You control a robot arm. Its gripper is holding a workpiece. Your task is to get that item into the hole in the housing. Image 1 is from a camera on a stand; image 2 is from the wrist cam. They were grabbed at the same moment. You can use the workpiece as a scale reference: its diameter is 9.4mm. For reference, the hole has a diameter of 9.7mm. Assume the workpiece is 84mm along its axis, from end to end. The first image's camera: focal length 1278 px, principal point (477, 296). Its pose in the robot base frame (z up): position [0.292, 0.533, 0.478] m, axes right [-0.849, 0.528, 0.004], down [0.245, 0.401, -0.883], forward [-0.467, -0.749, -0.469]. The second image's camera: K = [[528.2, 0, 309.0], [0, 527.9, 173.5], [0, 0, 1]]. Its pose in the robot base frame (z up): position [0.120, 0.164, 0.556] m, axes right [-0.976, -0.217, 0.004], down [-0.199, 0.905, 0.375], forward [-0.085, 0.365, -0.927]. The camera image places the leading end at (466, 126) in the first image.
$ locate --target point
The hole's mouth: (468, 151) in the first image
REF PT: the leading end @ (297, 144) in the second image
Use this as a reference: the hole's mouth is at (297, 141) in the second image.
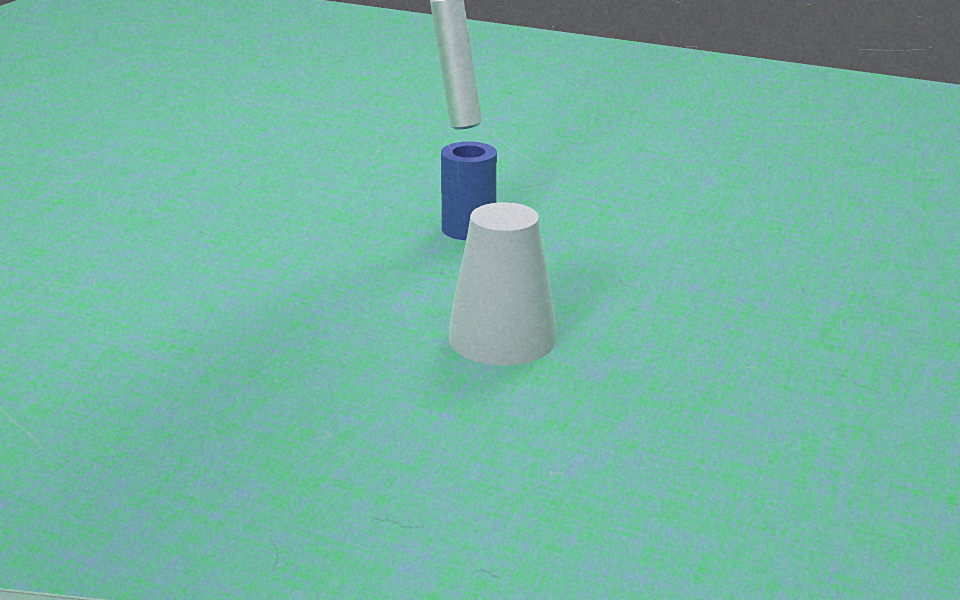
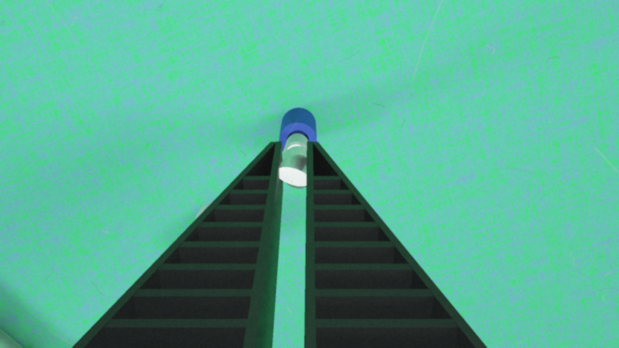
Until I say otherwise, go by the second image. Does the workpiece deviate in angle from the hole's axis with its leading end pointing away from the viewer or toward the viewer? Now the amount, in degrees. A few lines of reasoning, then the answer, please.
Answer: Leading end at (297, 144)
50 mm back along its center line: (295, 160)
If it were straight, that would be at (294, 193)
The difference has a component of 32.1 px toward the viewer
At about 2.84 px/mm, that's 32.1 / 2.84 = 11.3 mm
Its back end leans asin(11.3 / 50) = 13° that way, so its leading end points away from the viewer
So: away, 13°

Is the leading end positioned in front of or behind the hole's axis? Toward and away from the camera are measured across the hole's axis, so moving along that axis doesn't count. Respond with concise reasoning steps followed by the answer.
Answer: The second image: leading end at (297, 144), hole at (297, 141)
The first image: leading end at (466, 126), hole at (468, 151)
Let g be the gap along the axis, d the offset away from the second image's camera, and s the offset to the right in the second image
s ≈ -0.1 mm
In the second image it looks 1.5 mm out along the axis: 0.32 g + 0.95 d = 1.5
In the first image it looks 7.2 mm out along the axis: 0.93 g - 0.28 d + 0.24 s = 7.2
Solving: g = 7.5 mm, d = -0.9 mm
So: in front

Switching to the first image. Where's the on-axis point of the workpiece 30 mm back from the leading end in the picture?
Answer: (450, 22)

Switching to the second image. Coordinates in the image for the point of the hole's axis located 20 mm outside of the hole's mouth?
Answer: (297, 157)

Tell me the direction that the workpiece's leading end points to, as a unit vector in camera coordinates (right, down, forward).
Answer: [-0.01, -0.16, 0.99]

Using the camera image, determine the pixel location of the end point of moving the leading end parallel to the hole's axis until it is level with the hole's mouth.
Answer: (297, 138)

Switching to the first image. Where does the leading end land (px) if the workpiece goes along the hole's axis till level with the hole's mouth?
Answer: (466, 150)

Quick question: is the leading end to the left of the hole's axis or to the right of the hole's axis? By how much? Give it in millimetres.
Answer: left, 0.7 mm

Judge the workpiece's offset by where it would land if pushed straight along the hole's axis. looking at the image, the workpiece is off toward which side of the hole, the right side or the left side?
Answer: the left side

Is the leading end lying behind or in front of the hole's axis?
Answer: behind

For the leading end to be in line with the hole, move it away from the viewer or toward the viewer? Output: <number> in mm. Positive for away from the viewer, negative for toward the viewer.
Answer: -0.7
